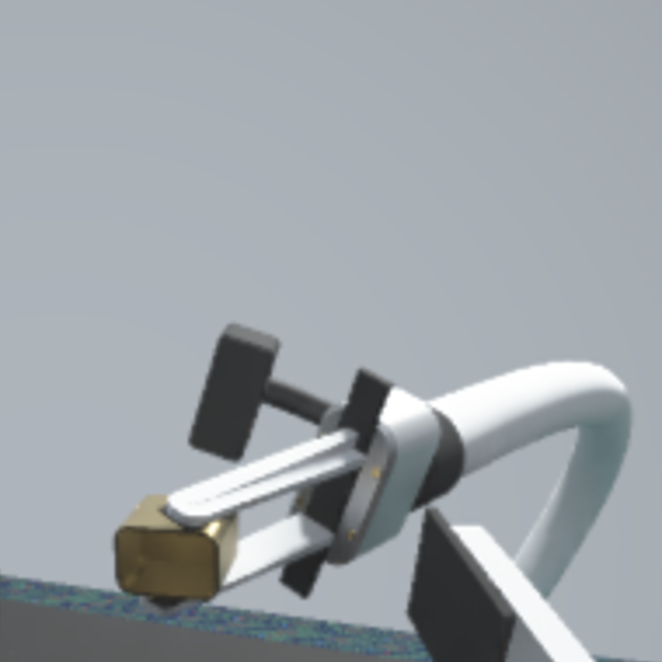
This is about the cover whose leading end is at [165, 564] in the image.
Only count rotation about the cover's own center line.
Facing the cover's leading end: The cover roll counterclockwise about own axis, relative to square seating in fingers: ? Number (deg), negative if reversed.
19
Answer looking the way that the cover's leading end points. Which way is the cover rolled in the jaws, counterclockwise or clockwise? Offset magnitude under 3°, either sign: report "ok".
clockwise
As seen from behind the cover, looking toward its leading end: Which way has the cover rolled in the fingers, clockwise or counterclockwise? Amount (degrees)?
clockwise, 19°
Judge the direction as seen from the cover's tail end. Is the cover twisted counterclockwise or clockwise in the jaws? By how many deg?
clockwise, 19°
